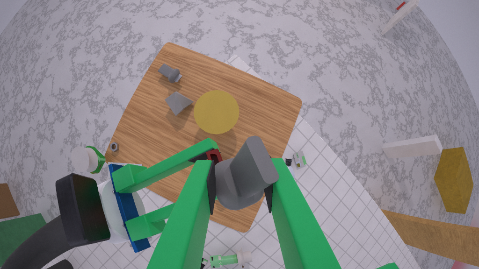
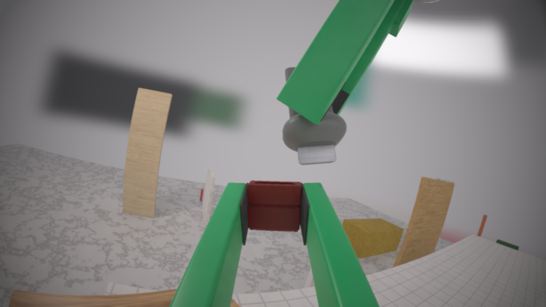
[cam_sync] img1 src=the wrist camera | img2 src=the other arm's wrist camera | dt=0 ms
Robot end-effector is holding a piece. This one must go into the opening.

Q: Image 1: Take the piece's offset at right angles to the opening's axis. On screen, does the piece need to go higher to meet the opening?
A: Yes

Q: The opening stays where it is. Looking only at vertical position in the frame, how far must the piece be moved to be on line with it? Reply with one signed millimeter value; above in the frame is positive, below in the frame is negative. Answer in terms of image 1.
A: +18.0 mm

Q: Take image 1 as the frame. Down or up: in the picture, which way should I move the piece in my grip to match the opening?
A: up

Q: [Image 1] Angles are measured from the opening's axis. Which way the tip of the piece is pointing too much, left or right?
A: It points too much to the left.

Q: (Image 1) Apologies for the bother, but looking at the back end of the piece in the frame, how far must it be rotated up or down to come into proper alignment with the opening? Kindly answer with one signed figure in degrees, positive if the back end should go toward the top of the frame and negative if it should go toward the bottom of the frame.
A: -12°

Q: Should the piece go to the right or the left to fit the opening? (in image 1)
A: It should go to the left.

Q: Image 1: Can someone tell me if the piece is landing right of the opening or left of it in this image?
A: It's landing right of it.

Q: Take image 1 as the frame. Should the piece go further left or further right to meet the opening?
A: left
